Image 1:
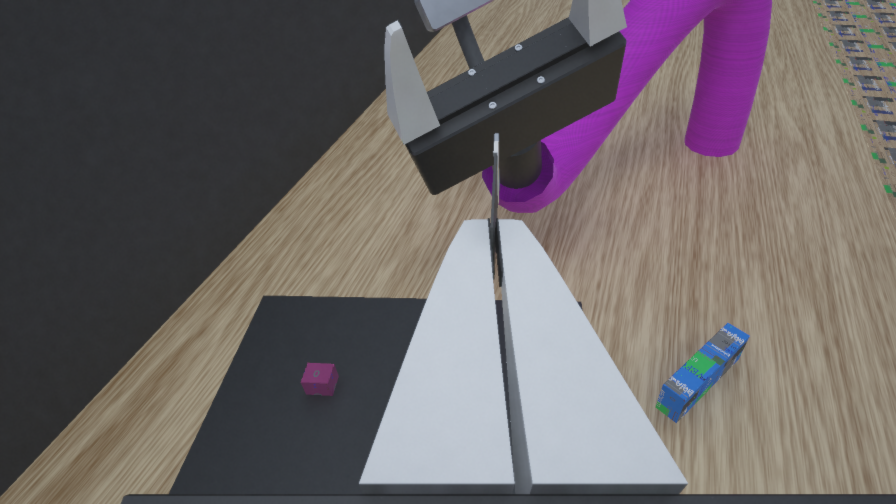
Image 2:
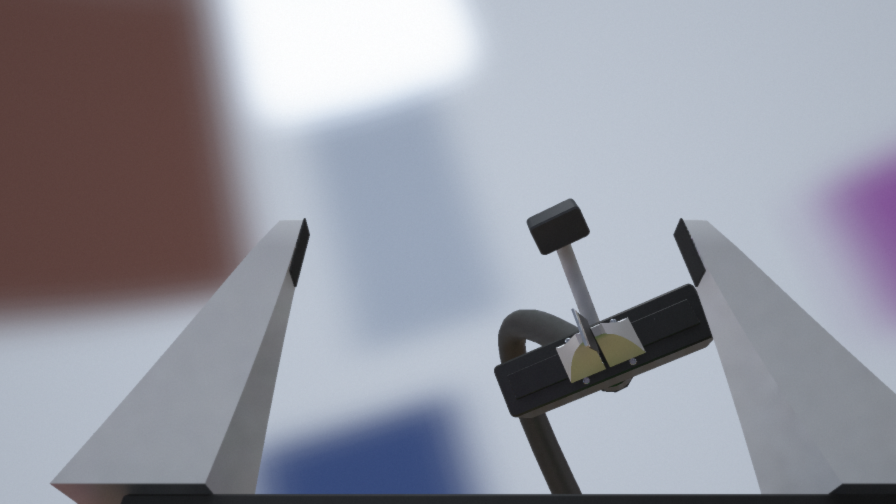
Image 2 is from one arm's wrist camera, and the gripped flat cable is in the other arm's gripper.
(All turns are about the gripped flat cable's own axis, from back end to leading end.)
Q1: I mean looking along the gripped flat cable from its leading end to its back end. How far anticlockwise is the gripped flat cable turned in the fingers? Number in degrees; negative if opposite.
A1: -5
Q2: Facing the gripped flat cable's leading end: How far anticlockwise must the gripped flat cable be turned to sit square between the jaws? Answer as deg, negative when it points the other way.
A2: 5
